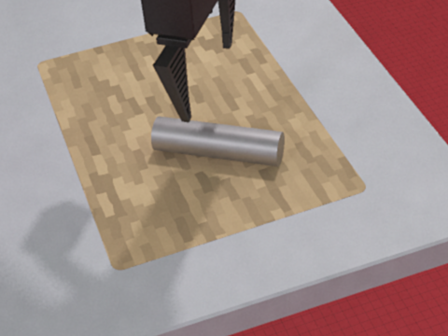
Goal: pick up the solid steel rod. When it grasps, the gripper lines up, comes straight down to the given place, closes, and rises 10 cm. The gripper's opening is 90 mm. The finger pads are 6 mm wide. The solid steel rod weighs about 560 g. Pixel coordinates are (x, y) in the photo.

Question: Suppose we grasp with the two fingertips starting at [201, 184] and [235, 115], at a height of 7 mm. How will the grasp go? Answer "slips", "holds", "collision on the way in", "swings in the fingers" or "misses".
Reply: holds
